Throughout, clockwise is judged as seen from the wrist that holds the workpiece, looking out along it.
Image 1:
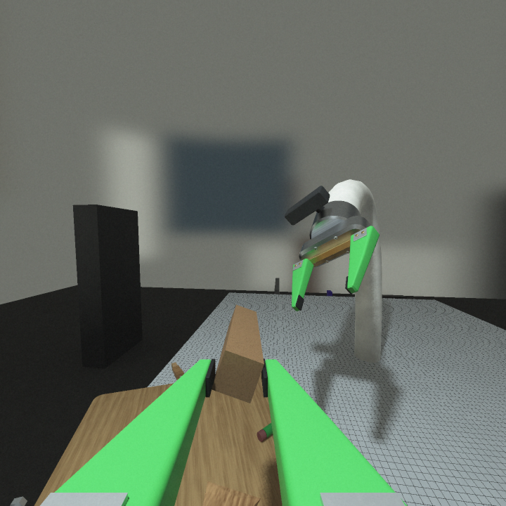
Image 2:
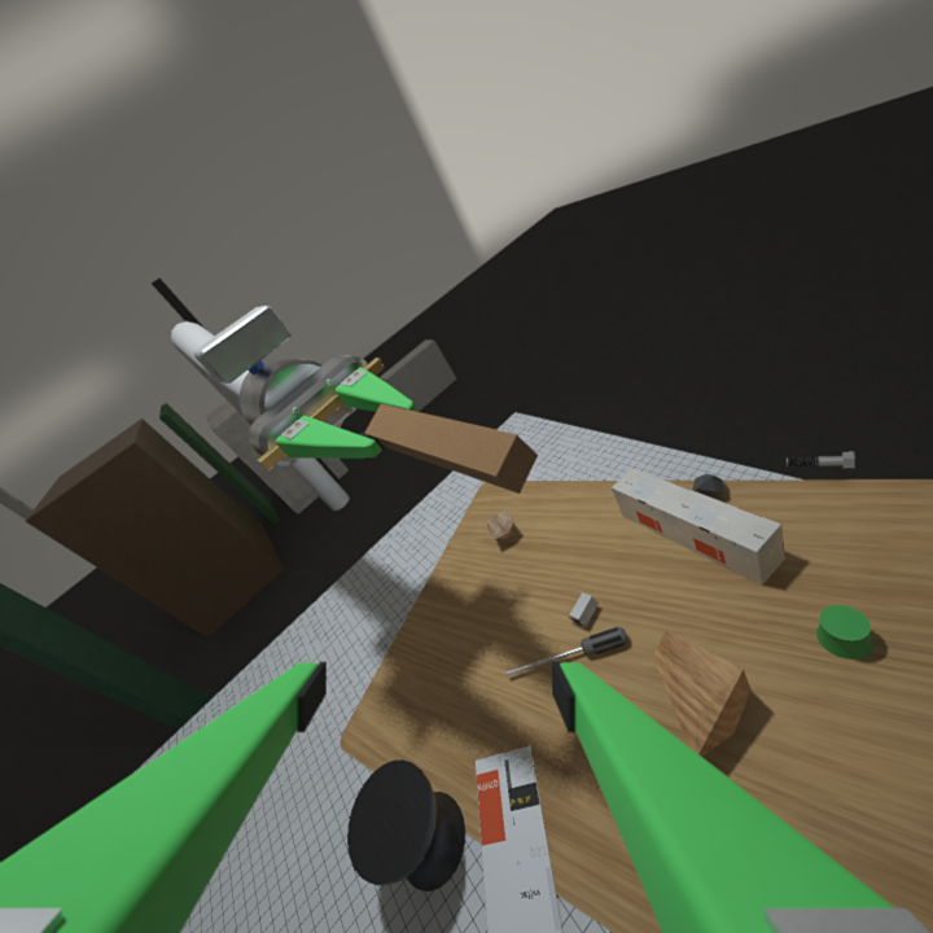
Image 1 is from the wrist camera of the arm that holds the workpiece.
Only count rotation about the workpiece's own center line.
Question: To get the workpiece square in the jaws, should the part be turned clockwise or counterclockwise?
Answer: counterclockwise
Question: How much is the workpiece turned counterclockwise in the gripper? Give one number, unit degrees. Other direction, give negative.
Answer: -20
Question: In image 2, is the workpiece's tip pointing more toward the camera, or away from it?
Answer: toward
